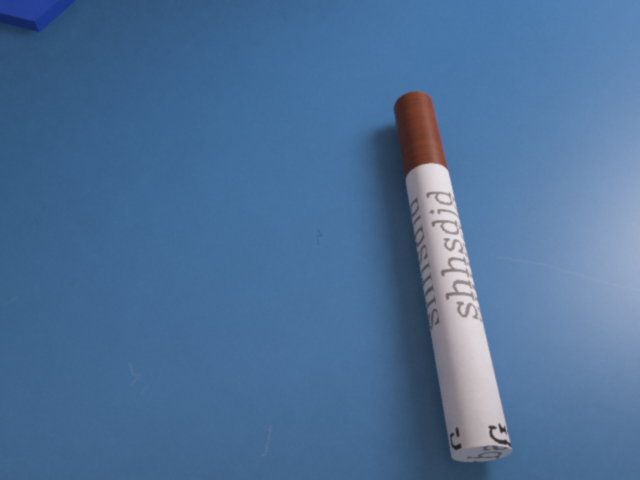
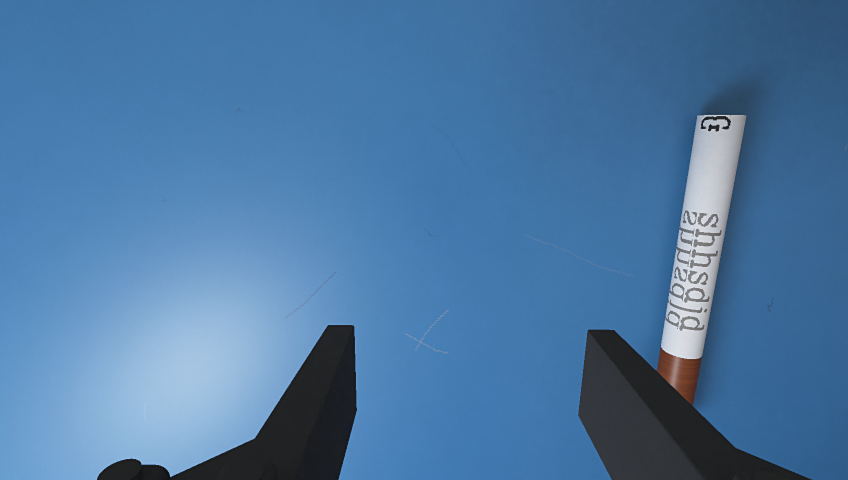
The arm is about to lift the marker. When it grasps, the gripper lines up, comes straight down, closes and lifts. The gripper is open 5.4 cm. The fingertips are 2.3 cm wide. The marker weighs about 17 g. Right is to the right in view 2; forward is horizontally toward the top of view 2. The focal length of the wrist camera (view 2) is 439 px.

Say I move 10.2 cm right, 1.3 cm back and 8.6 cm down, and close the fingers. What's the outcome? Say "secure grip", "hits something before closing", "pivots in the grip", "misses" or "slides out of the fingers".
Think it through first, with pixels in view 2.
Open fingertips: (624, 294) and (750, 296)
Their height above the table: 0.7 cm
Way in: clear.
The fingers overlap it by 0.9 cm from their tips.
Width at the pads: 1.5 cm
Once gripped, the pads press on it head-on.
Weight: about 17 g
Center of mass: (692, 286), 0.5 cm horizontally from the middle of where it's gripped
The pads can hold that.
Answer: secure grip
